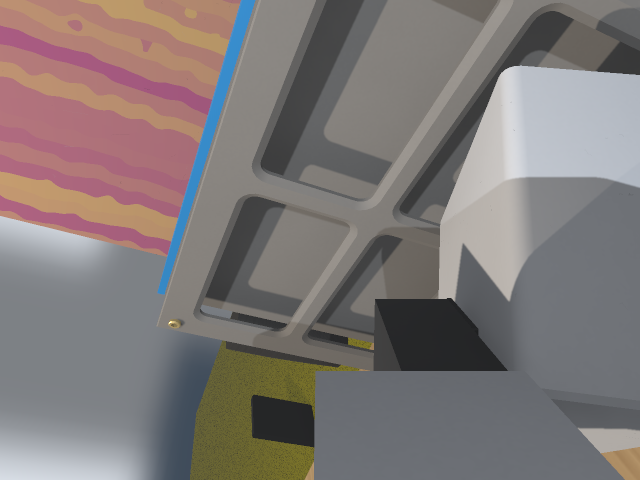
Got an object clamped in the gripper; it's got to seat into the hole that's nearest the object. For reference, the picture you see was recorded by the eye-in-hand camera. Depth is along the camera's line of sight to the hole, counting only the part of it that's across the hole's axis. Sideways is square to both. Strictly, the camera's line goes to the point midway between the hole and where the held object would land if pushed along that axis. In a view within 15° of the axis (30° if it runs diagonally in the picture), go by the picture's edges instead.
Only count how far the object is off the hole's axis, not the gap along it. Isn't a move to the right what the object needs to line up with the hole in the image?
No

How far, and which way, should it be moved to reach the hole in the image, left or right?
2.1 mm left

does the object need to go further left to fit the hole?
yes

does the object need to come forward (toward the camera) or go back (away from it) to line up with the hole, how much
back, 1.6 mm

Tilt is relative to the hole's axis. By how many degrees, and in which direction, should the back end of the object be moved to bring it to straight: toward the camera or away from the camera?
9°, toward the camera

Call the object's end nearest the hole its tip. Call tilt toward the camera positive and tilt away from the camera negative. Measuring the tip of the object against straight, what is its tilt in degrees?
+9°

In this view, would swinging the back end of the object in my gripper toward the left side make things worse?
Yes

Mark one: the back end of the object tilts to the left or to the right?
left

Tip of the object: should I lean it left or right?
Left.

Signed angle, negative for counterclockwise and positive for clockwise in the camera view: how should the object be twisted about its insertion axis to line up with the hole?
22°

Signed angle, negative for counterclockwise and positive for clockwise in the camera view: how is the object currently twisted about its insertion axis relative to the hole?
-22°
